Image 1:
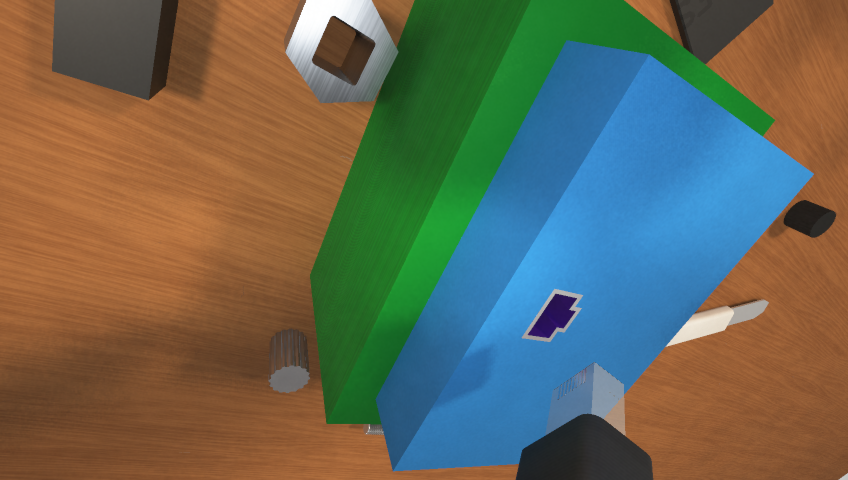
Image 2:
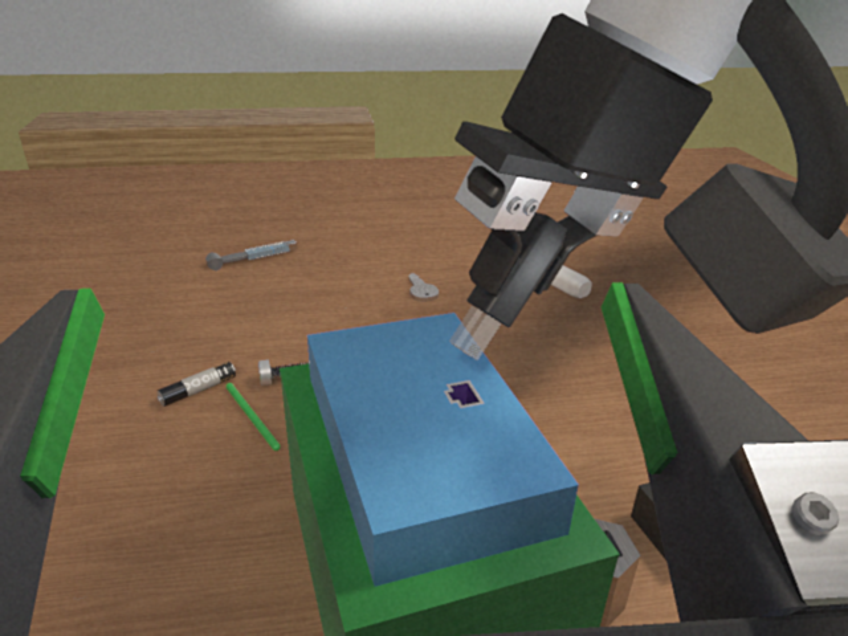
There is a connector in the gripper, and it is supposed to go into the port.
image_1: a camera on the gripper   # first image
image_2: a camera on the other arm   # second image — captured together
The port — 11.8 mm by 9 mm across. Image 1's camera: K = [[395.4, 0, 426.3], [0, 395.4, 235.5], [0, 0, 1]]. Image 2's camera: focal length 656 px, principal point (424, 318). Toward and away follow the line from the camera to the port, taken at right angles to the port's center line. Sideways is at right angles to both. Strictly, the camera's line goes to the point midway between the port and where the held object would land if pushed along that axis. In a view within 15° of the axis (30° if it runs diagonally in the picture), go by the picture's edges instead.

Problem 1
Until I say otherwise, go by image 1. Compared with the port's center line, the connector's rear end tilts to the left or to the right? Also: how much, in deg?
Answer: Left, 29 degrees

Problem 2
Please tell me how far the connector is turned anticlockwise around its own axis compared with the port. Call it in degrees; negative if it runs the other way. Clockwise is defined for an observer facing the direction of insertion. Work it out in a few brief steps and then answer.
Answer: Across its tip, its midline runs from (568, 372) to (605, 401)
Matched to the port, that would run from (566, 373) to (607, 400)
So it's rolled about 5° clockwise
So: -5

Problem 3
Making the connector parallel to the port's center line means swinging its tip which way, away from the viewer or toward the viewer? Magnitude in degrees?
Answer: Toward, 30 degrees

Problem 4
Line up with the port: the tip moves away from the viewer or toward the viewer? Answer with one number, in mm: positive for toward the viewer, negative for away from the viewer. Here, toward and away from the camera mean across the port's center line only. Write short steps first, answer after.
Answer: Image 1: tip at (586, 386), port at (552, 316)
Image 2: tip at (463, 351), port at (465, 393)
Let g be the gap along the axis, d the offset away from image 1's camera, and s the offset to the right in image 1
s ≈ -3.5 mm
In image 1 it looks 13.8 mm out along the axis: 0.82 g + 0.57 d + 0.01 s = 13.8
In image 2 it looks -1.6 mm across the axis (right is positive): -1.0 d - 0.08 s = -1.6
Solving: g = 15.6 mm, d = 1.9 mm
So: 1.9
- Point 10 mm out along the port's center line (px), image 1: (580, 350)
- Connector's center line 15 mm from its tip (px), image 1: (581, 454)
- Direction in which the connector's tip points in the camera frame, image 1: [0.39, -0.42, 0.82]
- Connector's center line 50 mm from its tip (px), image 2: (542, 228)
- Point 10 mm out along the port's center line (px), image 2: (466, 370)
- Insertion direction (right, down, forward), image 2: [-0.02, 0.86, 0.52]
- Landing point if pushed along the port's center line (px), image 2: (461, 387)
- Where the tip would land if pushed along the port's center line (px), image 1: (542, 330)

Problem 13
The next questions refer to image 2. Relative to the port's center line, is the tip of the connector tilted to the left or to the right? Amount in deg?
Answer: Left, 29 degrees
